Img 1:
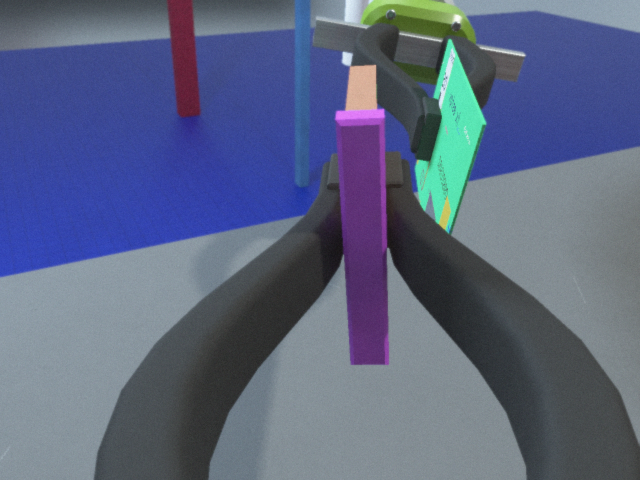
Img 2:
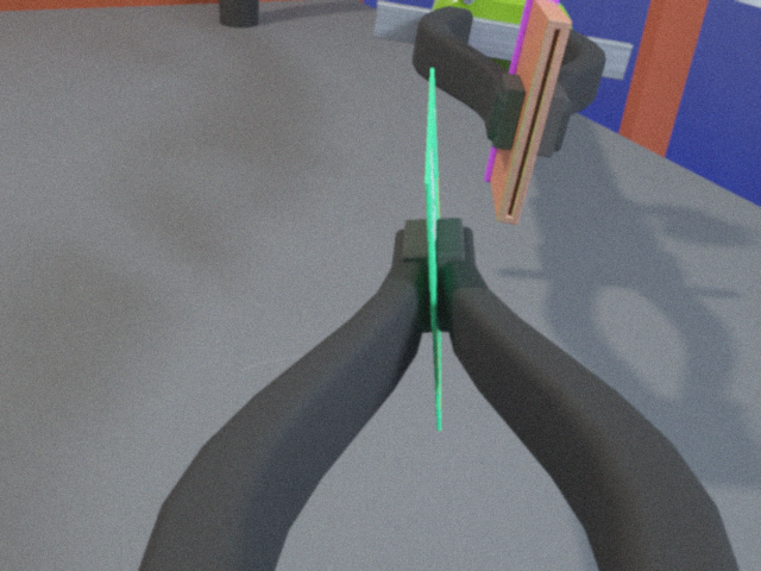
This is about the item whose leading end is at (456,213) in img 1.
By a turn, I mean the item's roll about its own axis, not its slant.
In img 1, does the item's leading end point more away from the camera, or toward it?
toward
